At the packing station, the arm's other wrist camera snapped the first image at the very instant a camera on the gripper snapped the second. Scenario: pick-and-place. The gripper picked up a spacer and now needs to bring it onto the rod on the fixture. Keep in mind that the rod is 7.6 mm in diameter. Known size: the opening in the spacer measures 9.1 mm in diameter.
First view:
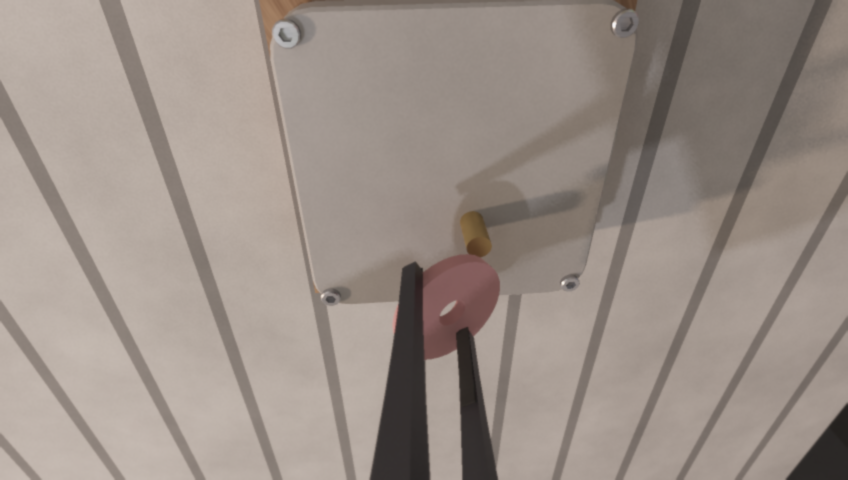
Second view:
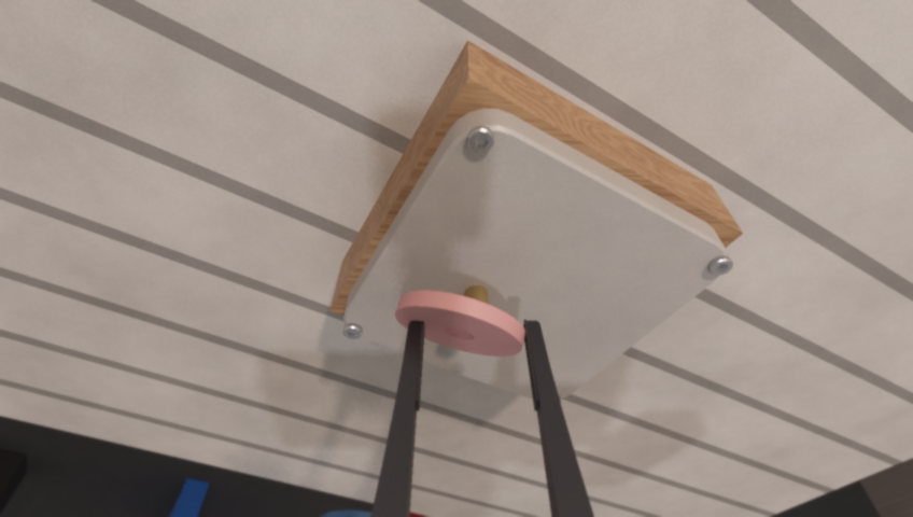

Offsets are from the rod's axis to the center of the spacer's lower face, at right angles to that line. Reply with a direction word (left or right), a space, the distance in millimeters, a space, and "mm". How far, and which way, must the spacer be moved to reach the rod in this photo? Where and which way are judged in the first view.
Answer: right 14 mm

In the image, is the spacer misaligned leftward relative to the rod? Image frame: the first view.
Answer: Yes

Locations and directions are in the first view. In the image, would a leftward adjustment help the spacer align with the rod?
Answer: No

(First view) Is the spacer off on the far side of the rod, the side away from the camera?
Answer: Yes

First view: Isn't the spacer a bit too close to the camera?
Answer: No

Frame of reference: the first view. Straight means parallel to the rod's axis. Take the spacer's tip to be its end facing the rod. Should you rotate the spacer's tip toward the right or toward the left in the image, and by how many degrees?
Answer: Toward the right, 27°

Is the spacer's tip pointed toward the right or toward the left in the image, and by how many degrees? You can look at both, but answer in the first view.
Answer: Toward the left, 27°

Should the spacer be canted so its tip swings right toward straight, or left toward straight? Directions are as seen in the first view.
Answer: Right

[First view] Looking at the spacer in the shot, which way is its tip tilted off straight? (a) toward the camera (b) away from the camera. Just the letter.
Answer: a

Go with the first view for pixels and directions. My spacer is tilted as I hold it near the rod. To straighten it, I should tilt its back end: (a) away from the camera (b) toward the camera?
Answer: b
